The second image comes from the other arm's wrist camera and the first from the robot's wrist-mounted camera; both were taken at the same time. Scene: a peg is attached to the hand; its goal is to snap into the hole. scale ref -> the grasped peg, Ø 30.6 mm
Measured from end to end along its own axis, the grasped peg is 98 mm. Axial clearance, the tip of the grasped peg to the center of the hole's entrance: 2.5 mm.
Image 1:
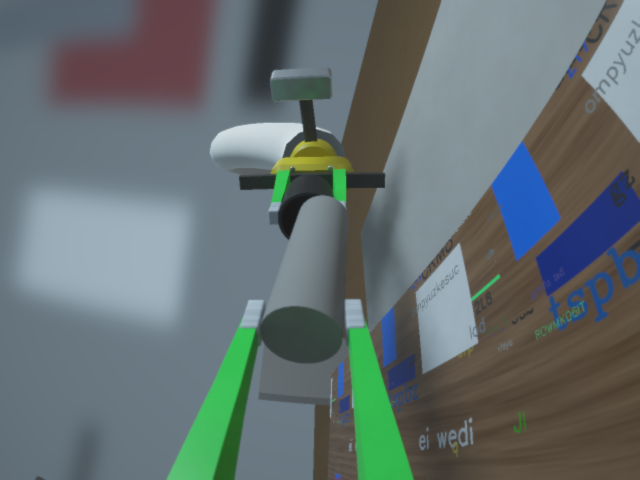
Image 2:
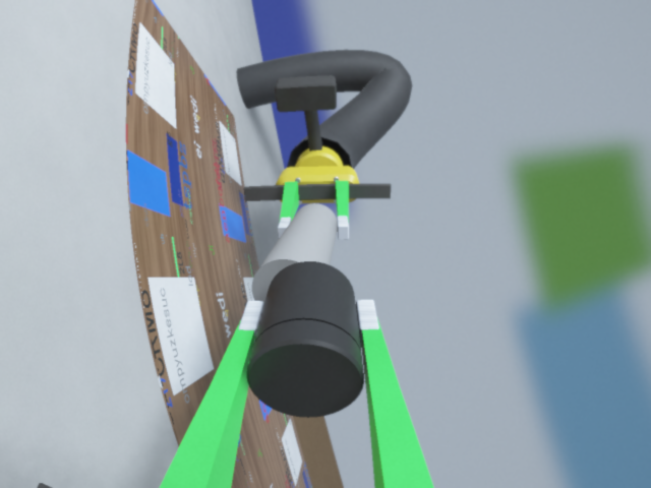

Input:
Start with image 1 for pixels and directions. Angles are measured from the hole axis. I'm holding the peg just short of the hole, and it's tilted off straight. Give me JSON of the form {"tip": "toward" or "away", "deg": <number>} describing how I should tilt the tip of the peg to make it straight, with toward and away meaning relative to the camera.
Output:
{"tip": "away", "deg": 5.6}
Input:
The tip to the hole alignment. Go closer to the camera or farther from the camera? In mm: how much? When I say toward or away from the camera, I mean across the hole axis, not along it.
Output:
2.4 mm farther
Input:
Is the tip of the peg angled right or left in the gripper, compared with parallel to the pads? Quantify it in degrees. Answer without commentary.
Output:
5.1° right
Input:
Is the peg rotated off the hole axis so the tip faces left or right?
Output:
right
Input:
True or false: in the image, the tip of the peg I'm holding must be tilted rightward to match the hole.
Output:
False
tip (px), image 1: (323, 218)
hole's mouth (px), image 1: (306, 220)
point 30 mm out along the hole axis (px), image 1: (304, 240)
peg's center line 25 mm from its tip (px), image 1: (319, 239)
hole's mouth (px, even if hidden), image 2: (310, 299)
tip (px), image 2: (286, 292)
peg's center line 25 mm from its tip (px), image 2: (296, 268)
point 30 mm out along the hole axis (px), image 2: (313, 264)
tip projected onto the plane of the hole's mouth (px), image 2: (286, 296)
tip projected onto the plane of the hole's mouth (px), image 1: (323, 217)
